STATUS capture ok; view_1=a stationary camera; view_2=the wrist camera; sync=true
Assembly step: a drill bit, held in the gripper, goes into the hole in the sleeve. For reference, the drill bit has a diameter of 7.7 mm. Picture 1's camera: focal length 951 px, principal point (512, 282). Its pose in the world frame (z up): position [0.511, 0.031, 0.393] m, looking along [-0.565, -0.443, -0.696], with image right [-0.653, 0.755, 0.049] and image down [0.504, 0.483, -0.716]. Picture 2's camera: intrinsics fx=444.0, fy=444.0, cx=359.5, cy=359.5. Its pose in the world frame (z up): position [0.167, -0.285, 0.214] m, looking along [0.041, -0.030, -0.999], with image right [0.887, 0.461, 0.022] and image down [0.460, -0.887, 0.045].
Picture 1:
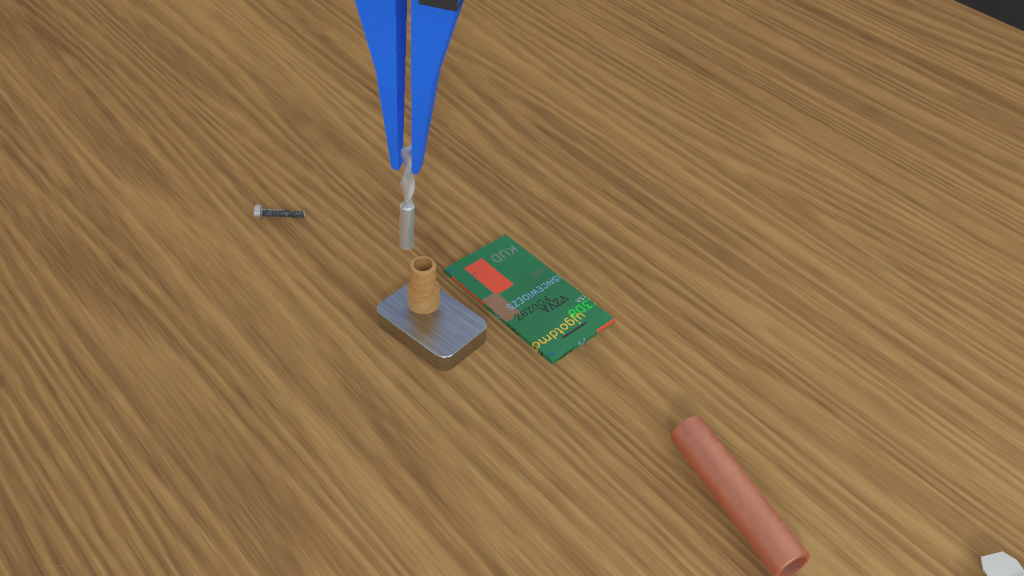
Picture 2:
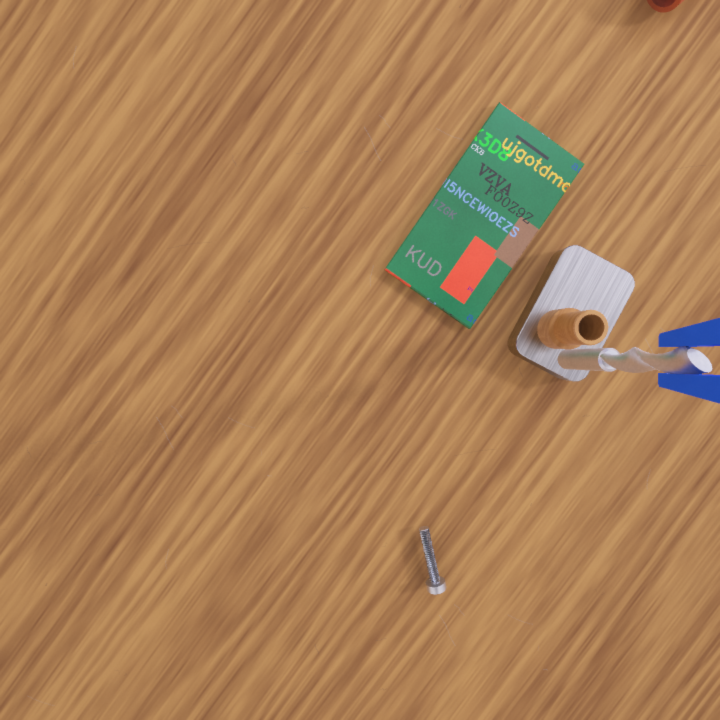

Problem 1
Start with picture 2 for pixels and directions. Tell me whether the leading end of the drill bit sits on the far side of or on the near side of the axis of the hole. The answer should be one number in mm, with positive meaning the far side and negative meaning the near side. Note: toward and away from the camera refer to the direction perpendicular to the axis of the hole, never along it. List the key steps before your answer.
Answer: Picture 2: leading end at (566, 359), hole at (591, 327)
Picture 1: leading end at (406, 246), hole at (423, 264)
Let g be the gap along the axis, d the offset away from picture 2's camera, and s the offset downward in picture 2
s ≈ 12.6 mm
In picture 2 it looks -8.9 mm out along the axis: 0.48 g + 0.87 d - 0.06 s = -8.9
In picture 1 it looks 10.1 mm out along the axis: 0.73 g - 0.65 d + 0.22 s = 10.1
Solving: g = 1.1 mm, d = -10.0 mm
So: -10.0
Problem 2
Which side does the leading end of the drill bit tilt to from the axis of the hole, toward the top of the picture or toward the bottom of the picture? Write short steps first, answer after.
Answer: Leading end at (566, 359)
50 mm back along its center line: (653, 360)
If it were straight, that would be at (653, 367)
The difference has a component of 7.2 px toward the top of the picture
At about 3.59 px/mm, that's 7.2 / 3.59 = 2.0 mm
Its tail end leans asin(2.0 / 50) = 2° that way, so its leading end points toward the bottom of the picture
So: down
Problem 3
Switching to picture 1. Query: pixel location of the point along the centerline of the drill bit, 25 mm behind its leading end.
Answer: (407, 211)
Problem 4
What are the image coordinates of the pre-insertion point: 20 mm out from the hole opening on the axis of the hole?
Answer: (422, 236)
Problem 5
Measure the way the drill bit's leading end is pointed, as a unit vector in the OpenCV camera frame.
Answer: [-0.09, 0.71, 0.70]
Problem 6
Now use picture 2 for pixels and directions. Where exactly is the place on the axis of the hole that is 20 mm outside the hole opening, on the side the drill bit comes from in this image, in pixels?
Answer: (622, 325)
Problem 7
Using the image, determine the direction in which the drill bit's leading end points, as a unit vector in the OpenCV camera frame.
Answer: [-0.02, -0.01, 1.00]
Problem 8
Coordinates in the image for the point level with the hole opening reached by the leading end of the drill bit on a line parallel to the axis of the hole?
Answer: (565, 359)
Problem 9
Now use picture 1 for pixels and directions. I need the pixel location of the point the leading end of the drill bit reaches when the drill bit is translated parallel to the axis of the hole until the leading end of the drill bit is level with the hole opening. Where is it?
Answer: (406, 247)
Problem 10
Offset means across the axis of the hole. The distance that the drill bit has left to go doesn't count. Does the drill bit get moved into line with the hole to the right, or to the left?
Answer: right
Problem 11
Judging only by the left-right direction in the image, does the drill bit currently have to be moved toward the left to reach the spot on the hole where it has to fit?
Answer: No
